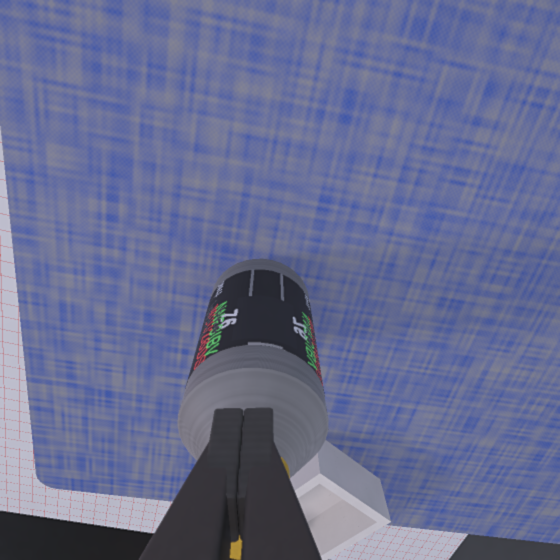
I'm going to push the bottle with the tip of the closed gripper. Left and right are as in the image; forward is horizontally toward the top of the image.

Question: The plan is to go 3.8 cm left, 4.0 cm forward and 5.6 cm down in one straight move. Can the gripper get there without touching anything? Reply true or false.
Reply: true
